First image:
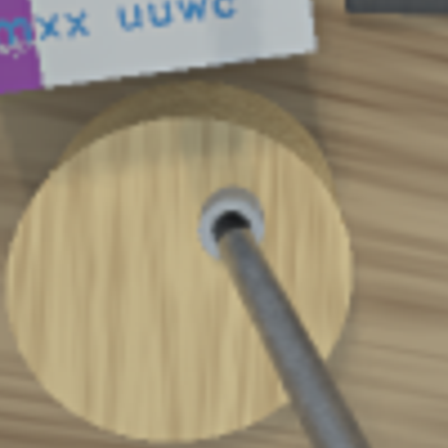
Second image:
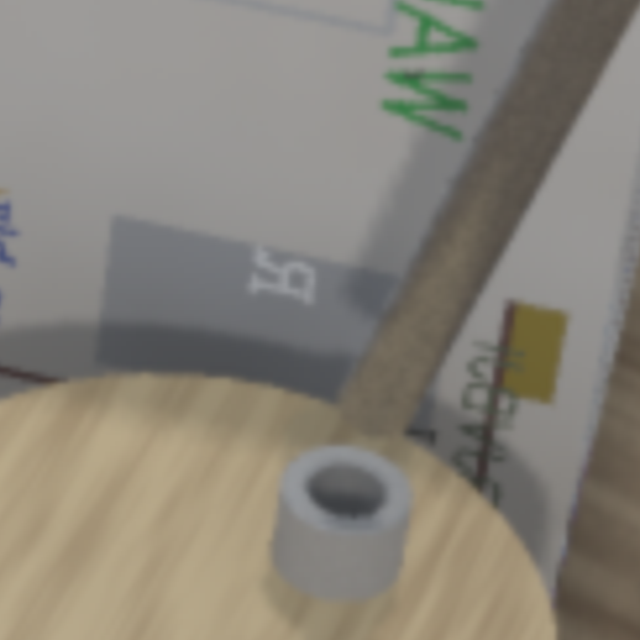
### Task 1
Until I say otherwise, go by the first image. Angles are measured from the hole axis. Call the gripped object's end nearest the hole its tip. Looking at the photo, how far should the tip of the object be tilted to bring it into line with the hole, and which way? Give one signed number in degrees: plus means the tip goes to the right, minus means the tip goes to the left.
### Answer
14.3°
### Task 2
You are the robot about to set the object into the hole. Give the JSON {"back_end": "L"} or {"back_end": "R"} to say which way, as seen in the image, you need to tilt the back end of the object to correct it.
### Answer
{"back_end": "L"}
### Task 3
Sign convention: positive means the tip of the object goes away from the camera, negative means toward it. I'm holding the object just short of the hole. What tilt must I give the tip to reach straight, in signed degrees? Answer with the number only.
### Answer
8.8
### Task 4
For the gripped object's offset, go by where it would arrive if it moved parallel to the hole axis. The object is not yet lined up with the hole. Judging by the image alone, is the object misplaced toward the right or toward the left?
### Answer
Toward the right
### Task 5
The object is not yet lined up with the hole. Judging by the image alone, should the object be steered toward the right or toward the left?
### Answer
Toward the left
